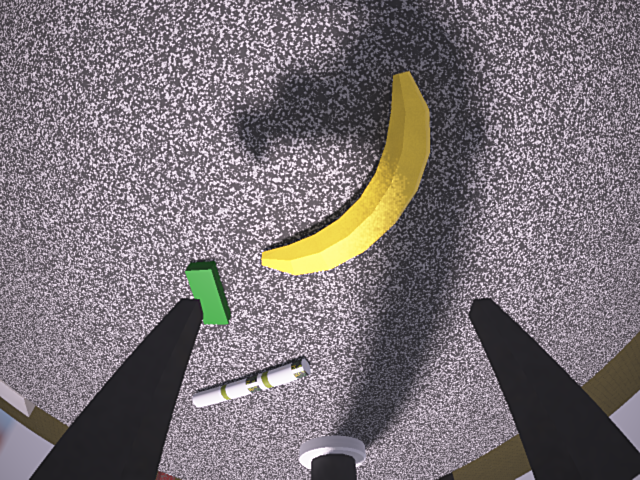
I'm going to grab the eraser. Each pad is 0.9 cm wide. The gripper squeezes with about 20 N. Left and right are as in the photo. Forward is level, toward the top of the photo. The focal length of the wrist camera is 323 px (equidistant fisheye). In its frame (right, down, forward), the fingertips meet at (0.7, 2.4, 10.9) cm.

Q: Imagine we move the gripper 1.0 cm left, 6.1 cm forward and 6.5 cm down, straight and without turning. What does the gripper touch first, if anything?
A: Nothing

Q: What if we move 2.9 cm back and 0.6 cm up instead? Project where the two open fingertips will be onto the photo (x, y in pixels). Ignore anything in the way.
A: (214, 371) and (456, 368)

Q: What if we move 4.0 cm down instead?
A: (226, 250) and (438, 252)

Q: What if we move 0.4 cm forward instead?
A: (199, 298) and (473, 297)

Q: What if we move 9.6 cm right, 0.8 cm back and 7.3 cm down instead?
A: (413, 231) and (546, 234)
